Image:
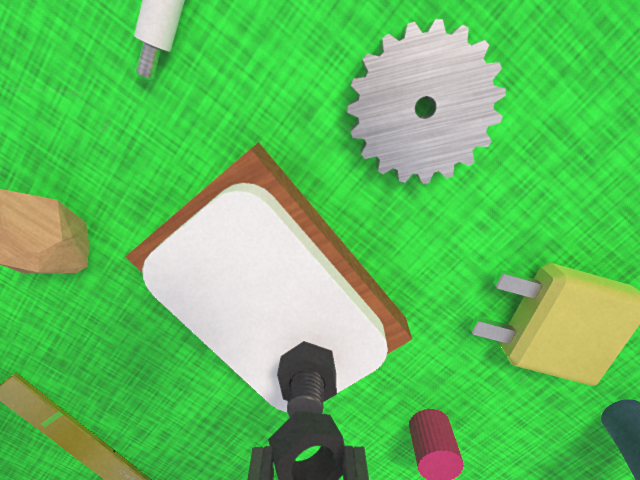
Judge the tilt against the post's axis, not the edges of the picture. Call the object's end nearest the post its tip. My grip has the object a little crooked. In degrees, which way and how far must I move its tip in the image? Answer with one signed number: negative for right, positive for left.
-20°
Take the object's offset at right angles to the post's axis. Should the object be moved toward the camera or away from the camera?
toward the camera
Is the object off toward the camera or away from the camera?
away from the camera
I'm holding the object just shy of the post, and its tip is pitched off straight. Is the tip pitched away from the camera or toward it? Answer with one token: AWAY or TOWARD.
AWAY
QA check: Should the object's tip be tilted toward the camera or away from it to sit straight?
The tip should be tilted 12° toward the camera.
